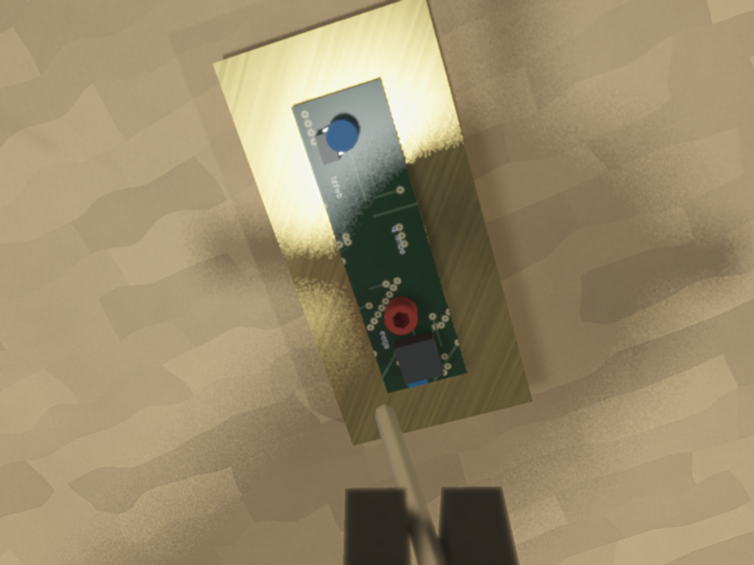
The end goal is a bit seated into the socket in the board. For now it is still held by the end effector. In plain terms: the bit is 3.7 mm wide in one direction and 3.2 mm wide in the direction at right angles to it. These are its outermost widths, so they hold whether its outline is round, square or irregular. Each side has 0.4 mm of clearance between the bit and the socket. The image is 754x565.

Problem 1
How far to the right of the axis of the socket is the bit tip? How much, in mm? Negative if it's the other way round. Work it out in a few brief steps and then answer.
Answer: Tip at x=384, y=412, socket at x=400, y=320
Gap along the axis ≈ 40.7 mm
Pushed straight in, it lands at x=389, y=324
Its miss has a component of 10.9 px to the left
Scale that way ≈ 4.27 px/mm
Offset = 10.9 / 4.27 = 2.6 mm
=> -2.6
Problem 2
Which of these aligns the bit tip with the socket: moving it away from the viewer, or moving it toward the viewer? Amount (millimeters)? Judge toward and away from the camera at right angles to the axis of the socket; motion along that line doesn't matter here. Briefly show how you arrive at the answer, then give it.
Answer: Tip at x=384, y=412, socket at x=400, y=320
Gap along the axis ≈ 40.7 mm
Pushed straight in, it lands at x=389, y=324
Its miss has a component of 4.6 px away from the viewer
Scale that way ≈ 3.93 px/mm
Offset = 4.6 / 3.93 = 1.2 mm
=> 1.2 mm toward
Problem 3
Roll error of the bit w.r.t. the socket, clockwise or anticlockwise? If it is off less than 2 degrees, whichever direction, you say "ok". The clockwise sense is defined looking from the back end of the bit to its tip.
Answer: clockwise
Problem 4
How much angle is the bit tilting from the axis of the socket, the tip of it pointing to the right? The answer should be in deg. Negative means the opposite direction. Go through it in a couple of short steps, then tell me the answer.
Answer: Tip at x=384, y=412
30 mm back along its center line: x=417, y=516
If it were straight, that would be at x=377, y=520
The difference has a component of 39.6 px to the right
At about 7.09 px/mm, that's 39.6 / 7.09 = 5.6 mm
Its back end leans asin(5.6 / 30) = 11° that way, so its tip points to the left
=> -11
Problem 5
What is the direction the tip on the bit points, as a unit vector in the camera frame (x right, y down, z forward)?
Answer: [-0.15, -0.32, 0.94]
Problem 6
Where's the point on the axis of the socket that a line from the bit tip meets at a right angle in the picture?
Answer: x=398, y=407
